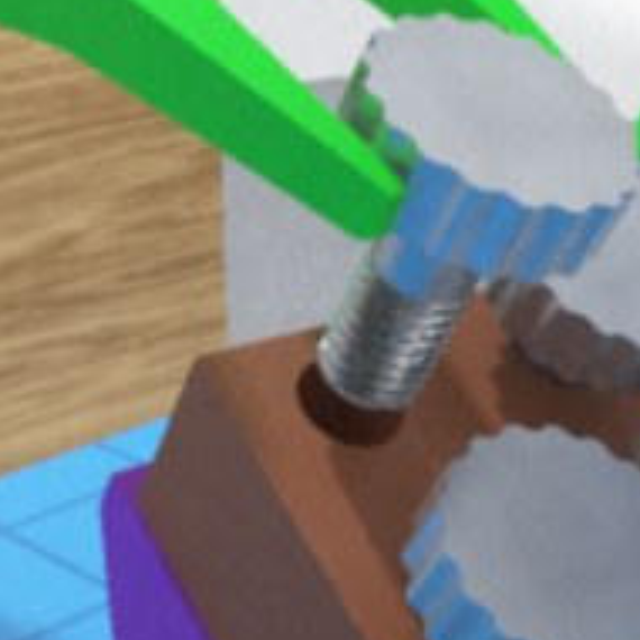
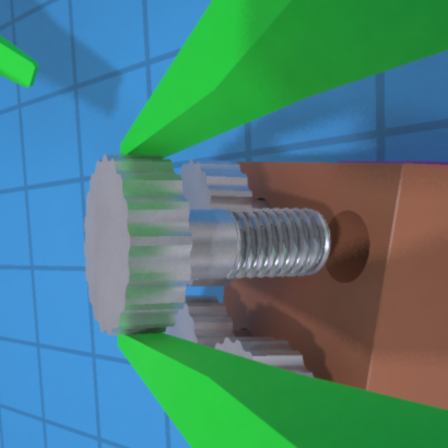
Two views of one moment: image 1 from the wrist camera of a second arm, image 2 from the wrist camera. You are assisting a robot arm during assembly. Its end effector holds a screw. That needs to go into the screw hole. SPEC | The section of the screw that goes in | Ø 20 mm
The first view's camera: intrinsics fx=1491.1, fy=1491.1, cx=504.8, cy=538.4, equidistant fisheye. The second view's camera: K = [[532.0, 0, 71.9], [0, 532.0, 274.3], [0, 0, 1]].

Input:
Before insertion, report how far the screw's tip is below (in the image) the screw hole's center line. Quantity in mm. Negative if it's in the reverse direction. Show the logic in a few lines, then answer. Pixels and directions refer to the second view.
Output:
Leading end at [309, 241], screw hole at [344, 246]
Gap along the axis ≈ 10.5 mm
Pushed straight in, it lands at [343, 242]
Its miss has a component of 4.5 px toward the top of the picture
Scale that way ≈ 3.41 px/mm
Offset = 4.5 / 3.41 = 1.3 mm
So: -1.3
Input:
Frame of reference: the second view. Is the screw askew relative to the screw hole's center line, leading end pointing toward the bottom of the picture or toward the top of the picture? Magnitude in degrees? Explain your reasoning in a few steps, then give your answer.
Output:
Leading end at [309, 241]
50 mm back along its center line: [146, 245]
If it were straight, that would be at [143, 239]
The difference has a component of 6.0 px toward the bottom of the picture
At about 3.63 px/mm, that's 6.0 / 3.63 = 1.7 mm
Its back end leans asin(1.7 / 50) = 2° that way, so its leading end points toward the top of the picture
So: up, 2°
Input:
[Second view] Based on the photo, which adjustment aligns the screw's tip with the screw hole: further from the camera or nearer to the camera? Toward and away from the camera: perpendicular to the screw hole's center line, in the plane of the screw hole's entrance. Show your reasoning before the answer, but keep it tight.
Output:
The second view: leading end at [309, 241], screw hole at [344, 246]
The first view: leading end at [367, 371], screw hole at [350, 400]
Let g be the gap along the axis, d the offset away from the second view's camera, and s the offset downward in the second view
s ≈ -1.3 mm
In the second view it looks 9.0 mm out along the axis: 0.82 g + 0.58 d = 9.0
In the first view it looks 0.1 mm across the axis (right is positive): 0.89 d + 0.47 s = 0.1
Solving: g = 10.4 mm, d = 0.8 mm
So: nearer
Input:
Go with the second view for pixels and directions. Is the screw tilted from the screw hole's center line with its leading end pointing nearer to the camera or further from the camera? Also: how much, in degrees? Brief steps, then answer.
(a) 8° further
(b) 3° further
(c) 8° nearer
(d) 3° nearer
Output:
Leading end at [309, 241]
50 mm back along its center line: [146, 245]
If it were straight, that would be at [143, 239]
The difference has a component of 2.7 px nearer to the camera
At about 1.0 px/mm, that's 2.7 / 1.0 = 2.7 mm
Its back end leans asin(2.7 / 50) = 3° that way, so its leading end points further from the camera
So: b
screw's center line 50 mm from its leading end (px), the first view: [475, 164]
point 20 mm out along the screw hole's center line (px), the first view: [389, 332]
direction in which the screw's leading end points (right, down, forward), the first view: [-0.40, 0.58, 0.70]
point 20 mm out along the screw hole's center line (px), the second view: [280, 245]
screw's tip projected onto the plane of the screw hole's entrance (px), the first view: [348, 406]
